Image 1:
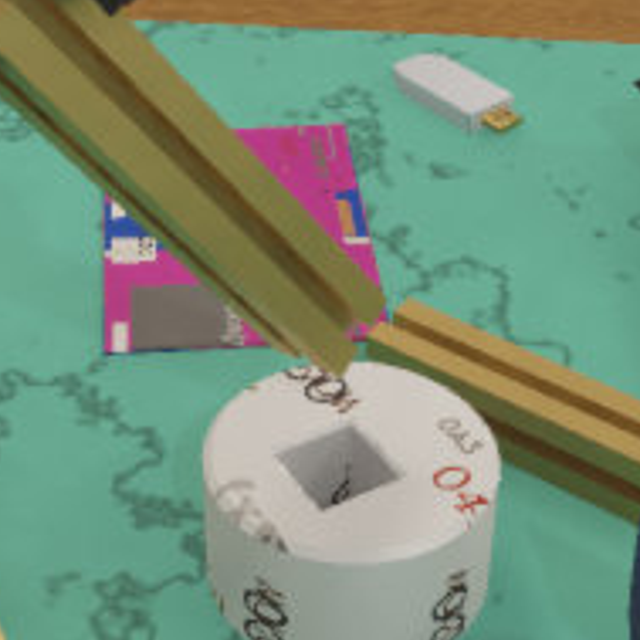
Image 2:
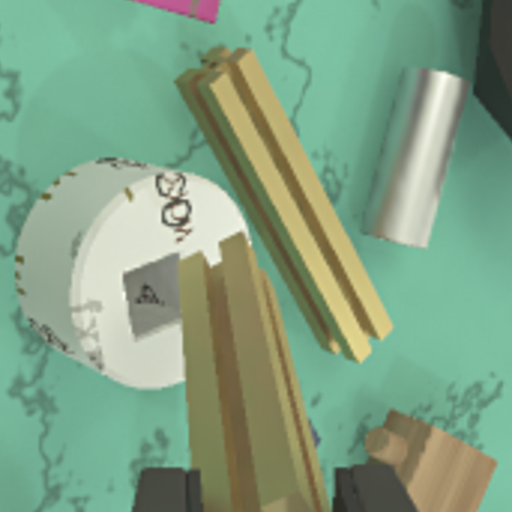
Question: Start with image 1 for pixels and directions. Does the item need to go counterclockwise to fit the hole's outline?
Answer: No
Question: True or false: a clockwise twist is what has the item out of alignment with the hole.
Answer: False
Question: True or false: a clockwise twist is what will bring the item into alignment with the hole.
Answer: True
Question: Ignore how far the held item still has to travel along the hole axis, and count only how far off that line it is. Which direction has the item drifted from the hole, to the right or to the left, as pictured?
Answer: It has drifted to the left.
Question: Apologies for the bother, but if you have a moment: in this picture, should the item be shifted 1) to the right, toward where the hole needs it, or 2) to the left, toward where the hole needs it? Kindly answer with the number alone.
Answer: 1
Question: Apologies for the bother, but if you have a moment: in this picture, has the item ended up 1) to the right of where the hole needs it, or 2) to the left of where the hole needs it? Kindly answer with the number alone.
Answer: 2
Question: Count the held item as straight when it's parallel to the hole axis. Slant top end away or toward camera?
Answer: away
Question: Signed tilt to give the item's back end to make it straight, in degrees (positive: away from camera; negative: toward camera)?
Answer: +22°
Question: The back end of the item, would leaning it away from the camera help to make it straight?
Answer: Yes
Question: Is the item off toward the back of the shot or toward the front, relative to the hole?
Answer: Toward the back
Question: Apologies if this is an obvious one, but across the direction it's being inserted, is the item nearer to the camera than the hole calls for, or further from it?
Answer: further
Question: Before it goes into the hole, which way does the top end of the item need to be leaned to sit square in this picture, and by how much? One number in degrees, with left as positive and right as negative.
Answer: -27°
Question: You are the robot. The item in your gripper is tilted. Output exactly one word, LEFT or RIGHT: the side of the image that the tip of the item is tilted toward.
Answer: RIGHT
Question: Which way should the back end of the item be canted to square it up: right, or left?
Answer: It should be canted right.
